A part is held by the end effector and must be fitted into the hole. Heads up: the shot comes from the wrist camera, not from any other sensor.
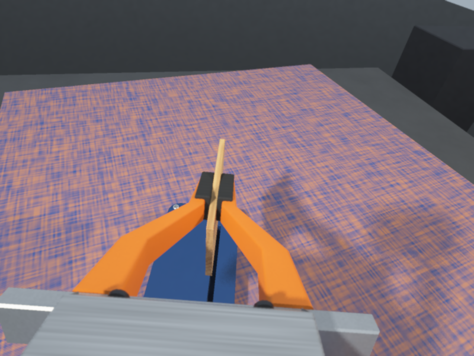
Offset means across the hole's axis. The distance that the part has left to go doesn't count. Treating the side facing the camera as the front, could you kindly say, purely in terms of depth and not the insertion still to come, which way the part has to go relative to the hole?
Toward the back
